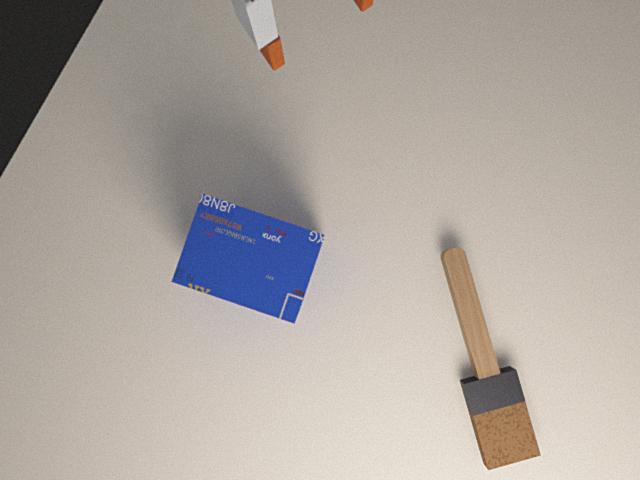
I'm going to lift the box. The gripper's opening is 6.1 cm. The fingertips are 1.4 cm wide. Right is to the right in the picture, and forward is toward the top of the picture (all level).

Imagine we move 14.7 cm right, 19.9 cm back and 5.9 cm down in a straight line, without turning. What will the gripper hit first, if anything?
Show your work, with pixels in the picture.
Path of the gripper's tip: (316, 28) to (507, 318)
Height above the table: 8.6 cm to 2.7 cm
Nothing is in the way.
Answer: Nothing
